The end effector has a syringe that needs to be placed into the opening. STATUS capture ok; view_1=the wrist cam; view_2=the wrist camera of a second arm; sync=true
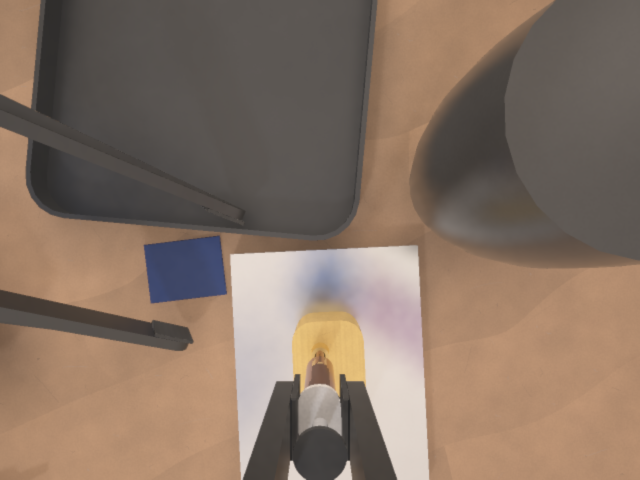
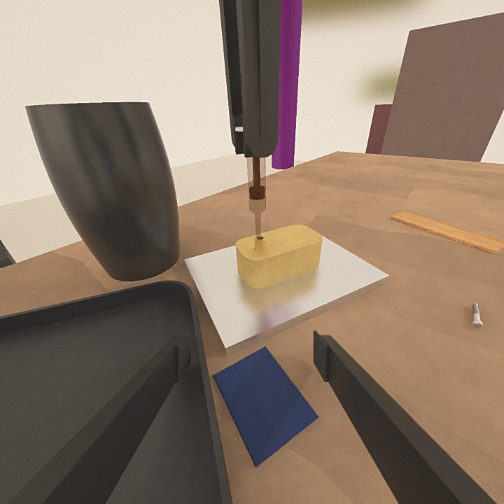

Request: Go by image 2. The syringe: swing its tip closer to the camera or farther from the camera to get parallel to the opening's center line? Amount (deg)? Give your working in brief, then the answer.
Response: If it were straight, the syringe would be seen about 62° from end-on
It's seen about 62° from end-on
Its tail end leans 62 - 62 = 0°
Final answer: 0°

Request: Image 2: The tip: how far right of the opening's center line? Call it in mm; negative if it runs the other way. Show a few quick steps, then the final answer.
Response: Tip at (258, 237), opening at (260, 238)
Gap along the axis ≈ 0.4 mm
Pushed straight in, it lands at (258, 238)
Its miss has a component of 1.4 px left
Scale that way ≈ 1.49 px/mm
Offset = 1.4 / 1.49 = 0.9 mm
Final answer: -0.9
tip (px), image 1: (320, 354)
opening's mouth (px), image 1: (320, 356)
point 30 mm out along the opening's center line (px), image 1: (318, 381)
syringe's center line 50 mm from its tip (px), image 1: (320, 401)
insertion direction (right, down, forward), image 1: [0.02, 0.00, 1.00]
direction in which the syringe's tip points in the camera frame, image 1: [0.00, 0.00, 1.00]
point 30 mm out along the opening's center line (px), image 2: (259, 194)
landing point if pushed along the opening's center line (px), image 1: (320, 354)

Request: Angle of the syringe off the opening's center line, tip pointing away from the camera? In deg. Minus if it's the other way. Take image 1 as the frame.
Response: 0

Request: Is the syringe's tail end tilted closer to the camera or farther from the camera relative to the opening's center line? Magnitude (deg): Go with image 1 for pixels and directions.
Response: 0°
